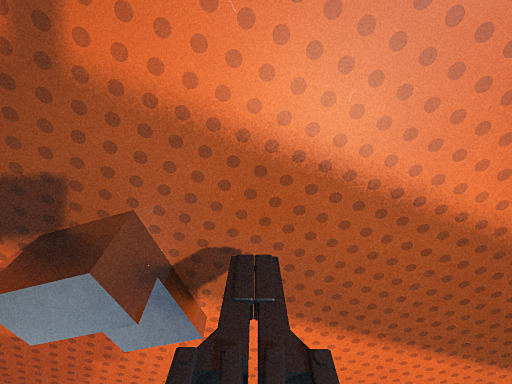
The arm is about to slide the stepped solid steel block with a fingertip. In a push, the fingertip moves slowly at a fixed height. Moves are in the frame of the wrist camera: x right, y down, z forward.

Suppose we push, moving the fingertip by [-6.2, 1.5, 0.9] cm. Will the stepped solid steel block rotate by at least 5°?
No

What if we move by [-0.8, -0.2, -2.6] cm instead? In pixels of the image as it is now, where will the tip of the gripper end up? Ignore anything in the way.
[232, 278]

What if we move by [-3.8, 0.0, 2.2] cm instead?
[188, 253]

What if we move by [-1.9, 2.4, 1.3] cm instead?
[219, 302]

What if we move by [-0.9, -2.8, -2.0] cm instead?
[231, 209]

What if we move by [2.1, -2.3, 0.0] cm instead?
[297, 217]

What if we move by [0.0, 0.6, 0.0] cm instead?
[254, 277]
